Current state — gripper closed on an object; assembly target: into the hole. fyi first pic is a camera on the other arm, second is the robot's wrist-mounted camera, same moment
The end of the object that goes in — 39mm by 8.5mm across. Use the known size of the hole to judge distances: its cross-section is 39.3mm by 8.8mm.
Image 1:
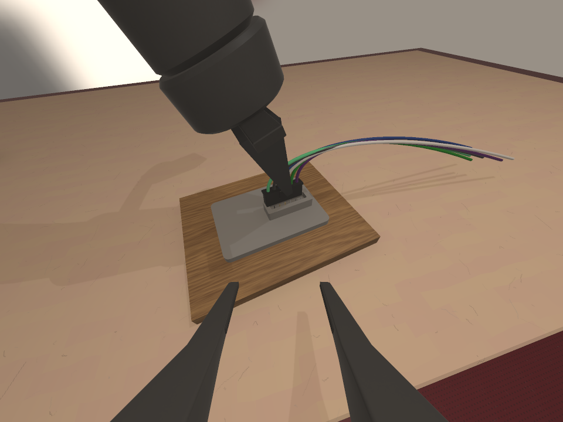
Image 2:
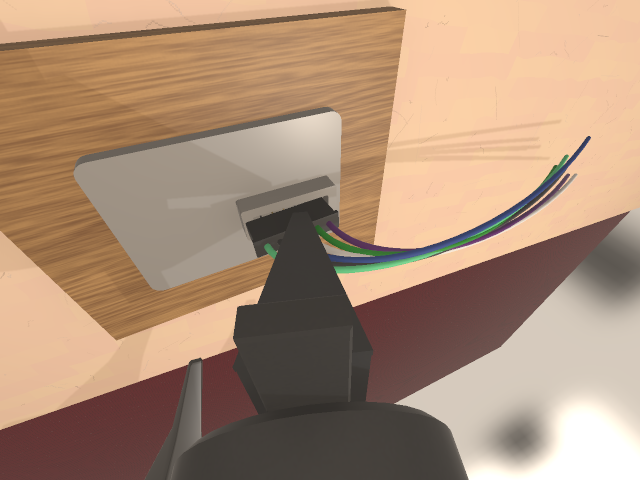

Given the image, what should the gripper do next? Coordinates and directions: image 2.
Swing the object's tail end 2° to the left and 3° further from the camera, pivoting on its leading end. Shift the object 3 mm to the right and 3 mm further from the camera. Then slide it straight in.

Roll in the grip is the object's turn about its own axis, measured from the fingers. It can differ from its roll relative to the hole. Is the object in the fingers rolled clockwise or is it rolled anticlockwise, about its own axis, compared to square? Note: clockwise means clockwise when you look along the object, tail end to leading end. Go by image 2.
anticlockwise

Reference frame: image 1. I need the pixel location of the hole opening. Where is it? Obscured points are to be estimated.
[287, 200]

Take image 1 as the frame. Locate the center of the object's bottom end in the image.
[283, 198]

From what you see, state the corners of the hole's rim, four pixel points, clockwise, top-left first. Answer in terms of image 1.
[268, 203], [302, 191], [306, 197], [271, 209]

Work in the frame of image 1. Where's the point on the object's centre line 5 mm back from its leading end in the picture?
[283, 194]

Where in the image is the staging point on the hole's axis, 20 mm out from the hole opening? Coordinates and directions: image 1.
[287, 185]

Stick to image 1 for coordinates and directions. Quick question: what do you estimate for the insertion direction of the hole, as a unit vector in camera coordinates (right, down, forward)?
[0.05, 0.67, 0.74]

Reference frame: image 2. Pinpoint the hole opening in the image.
[292, 212]

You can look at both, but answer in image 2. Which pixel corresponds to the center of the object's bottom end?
[286, 215]

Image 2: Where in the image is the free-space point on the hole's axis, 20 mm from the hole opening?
[308, 238]

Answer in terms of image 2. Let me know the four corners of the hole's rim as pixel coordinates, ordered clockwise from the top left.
[252, 217], [328, 194], [328, 208], [255, 231]

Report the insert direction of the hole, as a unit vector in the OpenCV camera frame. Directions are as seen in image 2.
[-0.44, -0.63, 0.64]

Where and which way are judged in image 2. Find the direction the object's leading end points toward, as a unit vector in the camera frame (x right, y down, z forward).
[-0.45, -0.58, 0.67]

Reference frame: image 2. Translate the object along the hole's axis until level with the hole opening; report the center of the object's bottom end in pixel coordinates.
[284, 212]

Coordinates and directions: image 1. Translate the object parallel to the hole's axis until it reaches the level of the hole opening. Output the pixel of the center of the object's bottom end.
[283, 200]
